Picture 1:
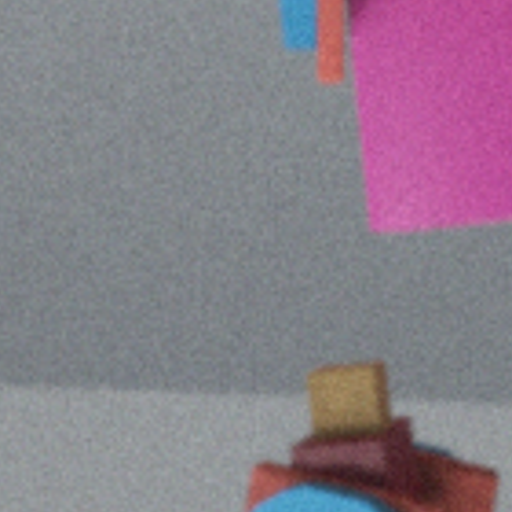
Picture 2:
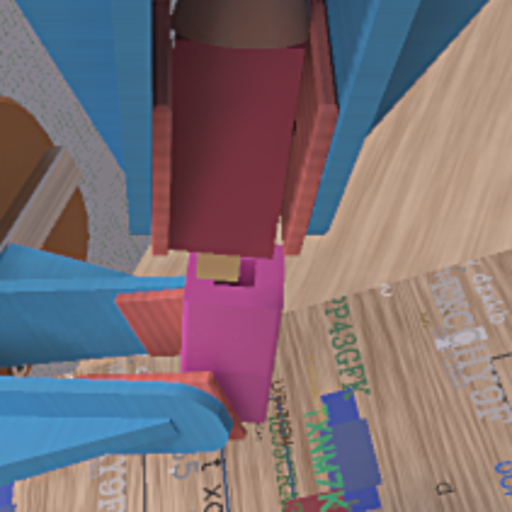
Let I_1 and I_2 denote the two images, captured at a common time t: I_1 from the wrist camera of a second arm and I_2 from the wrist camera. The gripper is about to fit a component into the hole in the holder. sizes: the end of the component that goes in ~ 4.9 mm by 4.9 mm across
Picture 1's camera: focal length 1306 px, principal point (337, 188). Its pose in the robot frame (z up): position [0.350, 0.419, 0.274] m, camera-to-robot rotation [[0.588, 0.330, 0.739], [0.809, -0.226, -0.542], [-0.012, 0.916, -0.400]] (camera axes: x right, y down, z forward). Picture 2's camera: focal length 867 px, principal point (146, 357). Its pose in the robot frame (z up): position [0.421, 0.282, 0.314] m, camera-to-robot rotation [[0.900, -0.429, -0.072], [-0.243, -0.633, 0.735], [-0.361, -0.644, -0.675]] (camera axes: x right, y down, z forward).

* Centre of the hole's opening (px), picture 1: (472, 222)
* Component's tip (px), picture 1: (346, 366)
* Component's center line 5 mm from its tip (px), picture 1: (353, 435)
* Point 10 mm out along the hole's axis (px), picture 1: (487, 357)
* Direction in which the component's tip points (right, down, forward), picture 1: [-0.11, -0.99, 0.05]
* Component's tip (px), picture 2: (218, 267)
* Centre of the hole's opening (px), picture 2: (235, 272)
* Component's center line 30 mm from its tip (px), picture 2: (240, 28)
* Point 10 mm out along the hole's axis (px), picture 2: (241, 213)
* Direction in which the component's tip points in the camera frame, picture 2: [-0.01, 0.68, 0.73]
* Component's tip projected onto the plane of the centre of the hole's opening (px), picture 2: (214, 323)
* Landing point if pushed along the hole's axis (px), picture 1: (333, 236)
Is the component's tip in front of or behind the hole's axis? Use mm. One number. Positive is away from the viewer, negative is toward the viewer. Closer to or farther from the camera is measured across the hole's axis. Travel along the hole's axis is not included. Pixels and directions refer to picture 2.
-10.2
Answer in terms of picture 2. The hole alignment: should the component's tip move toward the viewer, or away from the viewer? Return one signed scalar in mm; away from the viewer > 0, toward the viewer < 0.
10.2
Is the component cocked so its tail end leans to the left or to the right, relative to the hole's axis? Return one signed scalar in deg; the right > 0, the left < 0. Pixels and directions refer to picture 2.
0.8
